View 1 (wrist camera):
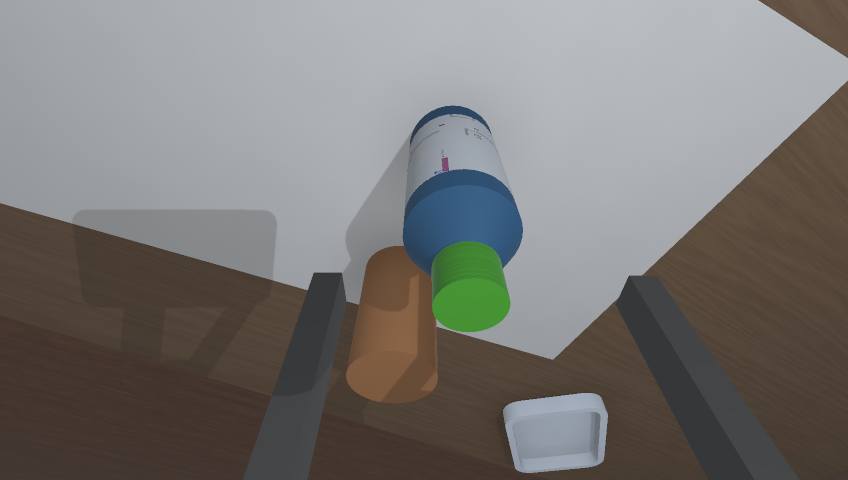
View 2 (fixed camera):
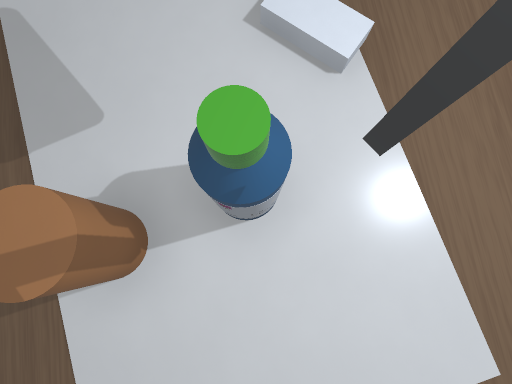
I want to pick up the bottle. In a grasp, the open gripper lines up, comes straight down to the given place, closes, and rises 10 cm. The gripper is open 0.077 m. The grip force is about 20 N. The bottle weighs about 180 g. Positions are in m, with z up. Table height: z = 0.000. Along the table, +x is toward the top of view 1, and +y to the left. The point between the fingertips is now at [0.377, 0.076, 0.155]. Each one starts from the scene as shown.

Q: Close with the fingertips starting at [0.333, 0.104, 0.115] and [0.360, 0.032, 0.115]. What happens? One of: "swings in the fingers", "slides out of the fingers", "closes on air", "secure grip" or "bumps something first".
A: secure grip

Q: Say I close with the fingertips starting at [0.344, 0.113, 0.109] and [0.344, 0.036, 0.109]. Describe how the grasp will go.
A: It's held firmly, and lifts cleanly.
